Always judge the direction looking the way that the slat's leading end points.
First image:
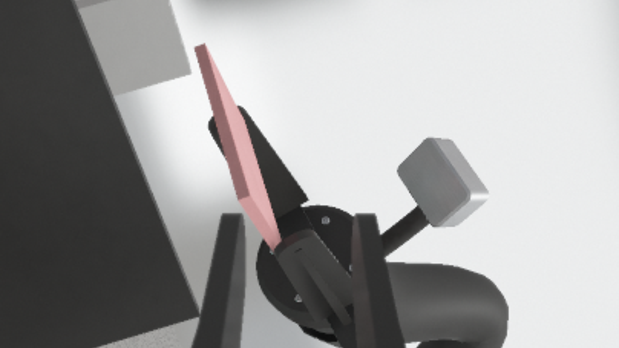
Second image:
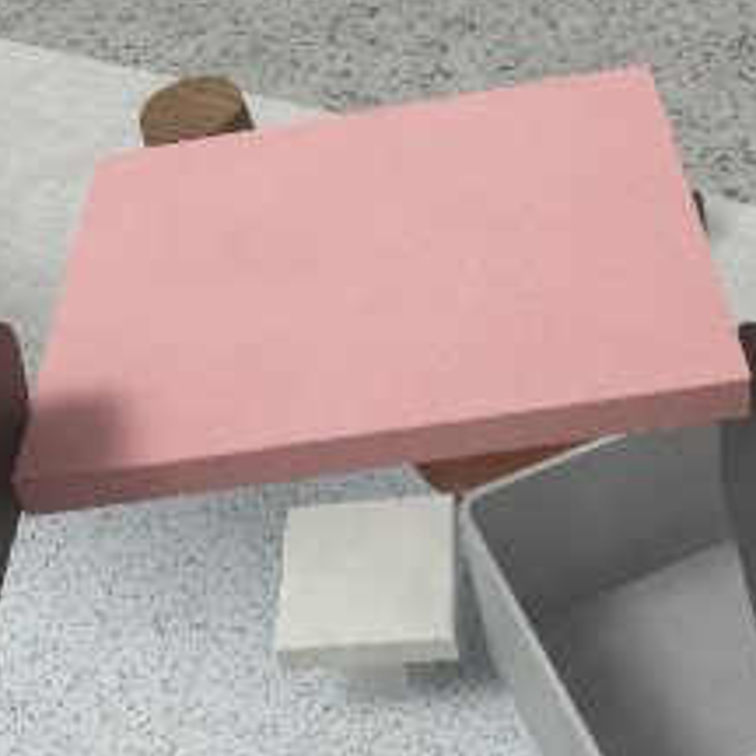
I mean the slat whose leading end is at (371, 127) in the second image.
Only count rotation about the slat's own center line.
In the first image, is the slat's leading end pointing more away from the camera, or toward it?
Toward

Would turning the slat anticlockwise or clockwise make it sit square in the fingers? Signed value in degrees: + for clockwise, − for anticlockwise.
10
